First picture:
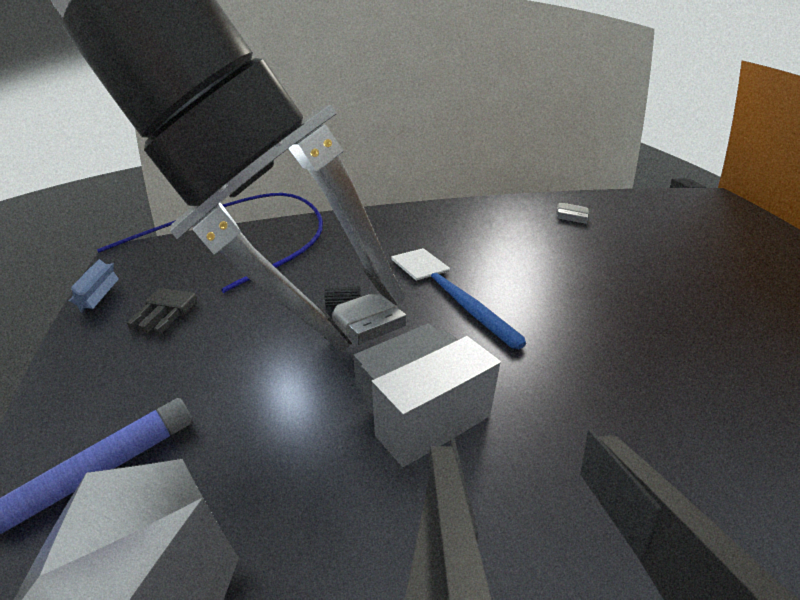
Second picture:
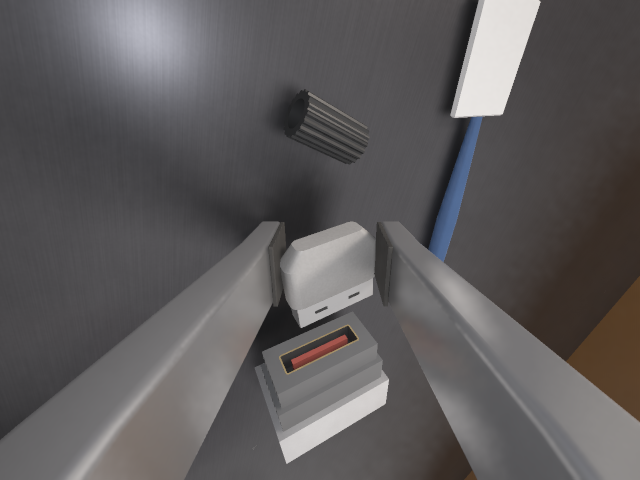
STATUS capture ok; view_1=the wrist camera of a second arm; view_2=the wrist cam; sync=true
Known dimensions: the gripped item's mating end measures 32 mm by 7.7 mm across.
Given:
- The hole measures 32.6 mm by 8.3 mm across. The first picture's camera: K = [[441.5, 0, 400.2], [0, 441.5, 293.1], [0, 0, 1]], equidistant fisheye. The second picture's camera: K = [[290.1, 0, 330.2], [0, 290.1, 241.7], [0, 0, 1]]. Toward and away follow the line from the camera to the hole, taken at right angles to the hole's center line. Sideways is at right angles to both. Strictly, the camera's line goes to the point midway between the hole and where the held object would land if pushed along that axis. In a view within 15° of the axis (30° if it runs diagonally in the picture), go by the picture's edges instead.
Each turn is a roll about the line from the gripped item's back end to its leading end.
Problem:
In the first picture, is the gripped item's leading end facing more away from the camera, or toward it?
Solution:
toward
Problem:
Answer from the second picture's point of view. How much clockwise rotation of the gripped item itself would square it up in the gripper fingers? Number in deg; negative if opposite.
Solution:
29
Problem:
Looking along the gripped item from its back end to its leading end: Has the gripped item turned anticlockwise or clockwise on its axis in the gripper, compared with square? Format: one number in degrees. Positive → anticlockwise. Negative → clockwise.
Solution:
29
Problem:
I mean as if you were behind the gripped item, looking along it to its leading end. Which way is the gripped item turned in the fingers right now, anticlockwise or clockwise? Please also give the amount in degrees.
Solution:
anticlockwise, 29°
